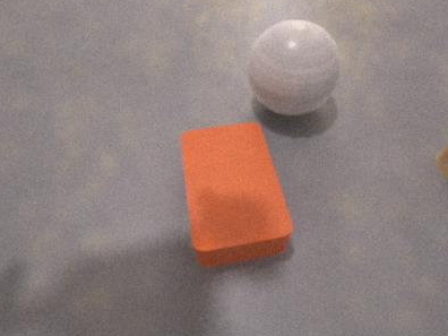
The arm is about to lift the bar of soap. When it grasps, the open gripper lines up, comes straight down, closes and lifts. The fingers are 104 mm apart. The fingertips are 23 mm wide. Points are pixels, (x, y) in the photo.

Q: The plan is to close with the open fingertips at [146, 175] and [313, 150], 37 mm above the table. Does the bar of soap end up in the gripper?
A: No.
